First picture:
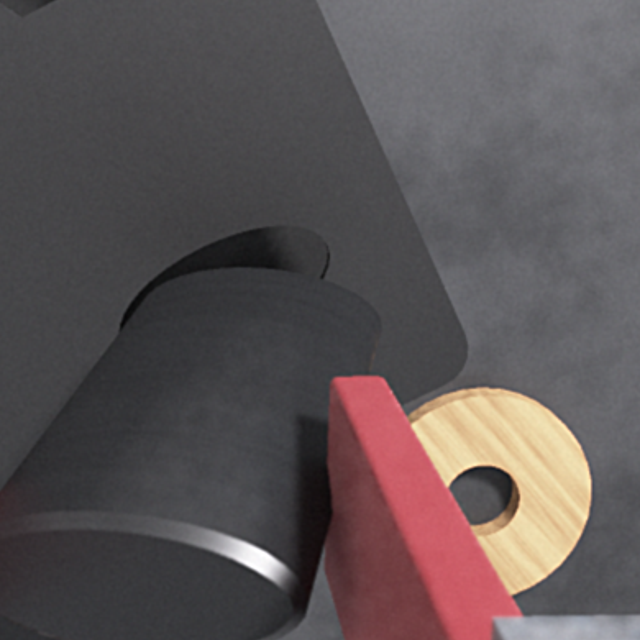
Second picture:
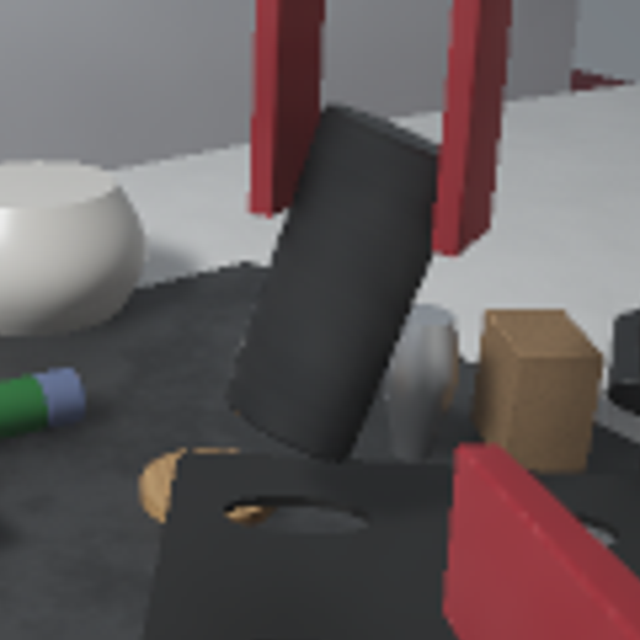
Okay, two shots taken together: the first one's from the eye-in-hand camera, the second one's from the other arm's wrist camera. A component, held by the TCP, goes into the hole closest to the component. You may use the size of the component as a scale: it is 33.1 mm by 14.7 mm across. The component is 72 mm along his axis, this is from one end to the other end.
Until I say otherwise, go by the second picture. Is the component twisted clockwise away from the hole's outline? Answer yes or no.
Yes

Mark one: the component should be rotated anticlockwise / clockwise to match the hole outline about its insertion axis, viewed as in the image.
anticlockwise

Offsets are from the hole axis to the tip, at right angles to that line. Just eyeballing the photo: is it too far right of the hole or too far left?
It's too far left.

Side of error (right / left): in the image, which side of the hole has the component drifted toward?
Left

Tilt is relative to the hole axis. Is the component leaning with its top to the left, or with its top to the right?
Top to the right

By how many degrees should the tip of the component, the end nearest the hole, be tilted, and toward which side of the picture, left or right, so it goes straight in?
15.5° to the right

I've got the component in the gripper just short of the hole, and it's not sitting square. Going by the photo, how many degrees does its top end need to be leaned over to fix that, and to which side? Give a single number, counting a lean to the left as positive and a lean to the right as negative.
15.5°
